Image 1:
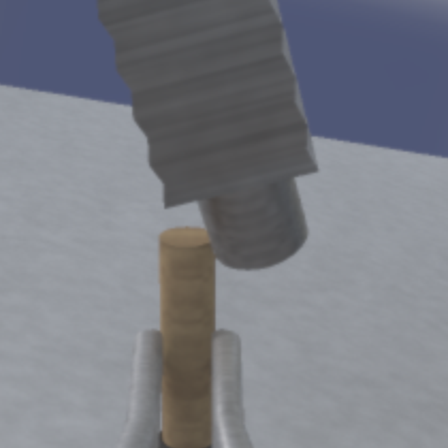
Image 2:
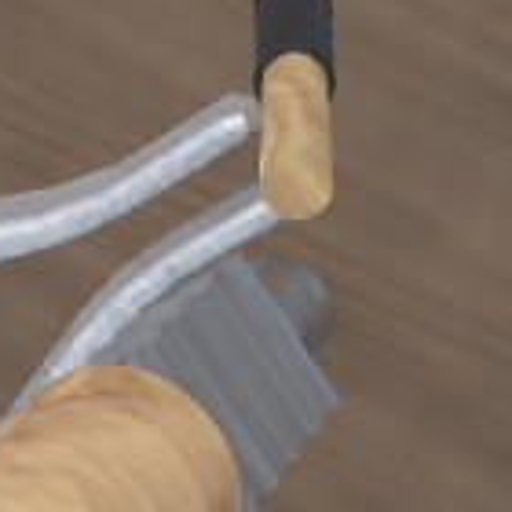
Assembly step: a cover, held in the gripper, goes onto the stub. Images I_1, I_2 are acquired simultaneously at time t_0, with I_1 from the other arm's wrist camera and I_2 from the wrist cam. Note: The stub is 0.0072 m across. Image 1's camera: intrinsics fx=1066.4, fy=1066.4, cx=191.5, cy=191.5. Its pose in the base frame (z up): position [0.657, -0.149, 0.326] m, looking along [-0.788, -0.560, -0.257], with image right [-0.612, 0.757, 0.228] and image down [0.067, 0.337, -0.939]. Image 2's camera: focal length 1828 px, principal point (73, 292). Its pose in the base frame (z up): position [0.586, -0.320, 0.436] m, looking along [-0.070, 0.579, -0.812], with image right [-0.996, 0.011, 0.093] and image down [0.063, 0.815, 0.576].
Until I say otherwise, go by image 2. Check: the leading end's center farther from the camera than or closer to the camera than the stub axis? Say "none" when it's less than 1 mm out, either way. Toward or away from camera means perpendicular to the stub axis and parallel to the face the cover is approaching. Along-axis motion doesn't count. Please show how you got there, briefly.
Image 2: leading end at (279, 310), stub at (296, 186)
Image 1: leading end at (261, 241), stub at (186, 236)
Let g be the gap along the axis, d the offset away from image 2's camera, and s the offset to the right in image 2
s ≈ -1.8 mm
In image 2 it looks 12.4 mm out along the axis: 0.4 g + 0.92 d + 0.01 s = 12.4
In image 1 it looks -0.7 mm out along the axis: 0.93 g - 0.21 d + 0.28 s = -0.7
Solving: g = 2.6 mm, d = 12.4 mm
So: farther
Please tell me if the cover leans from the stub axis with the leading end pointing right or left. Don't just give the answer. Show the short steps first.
Leading end at (279, 310)
30 mm back along its center line: (162, 437)
If it were straight, that would be at (279, 470)
The difference has a component of 117.0 px left
At about 11.59 px/mm, that's 117.0 / 11.59 = 10.1 mm
Its back end leans asin(10.1 / 30) = 20° that way, so its leading end points right
So: right
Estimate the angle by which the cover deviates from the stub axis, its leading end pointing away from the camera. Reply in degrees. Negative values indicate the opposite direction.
4
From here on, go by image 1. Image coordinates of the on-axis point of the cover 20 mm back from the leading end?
(218, 96)
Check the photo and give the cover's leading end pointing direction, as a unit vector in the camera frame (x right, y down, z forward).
[0.27, 0.82, 0.51]
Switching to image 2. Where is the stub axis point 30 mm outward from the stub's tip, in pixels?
(299, 328)
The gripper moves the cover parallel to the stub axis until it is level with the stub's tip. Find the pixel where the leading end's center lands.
(279, 298)
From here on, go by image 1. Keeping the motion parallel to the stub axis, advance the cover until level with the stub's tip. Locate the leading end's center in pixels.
(260, 261)
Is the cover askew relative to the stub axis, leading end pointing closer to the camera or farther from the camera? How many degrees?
14 degrees farther
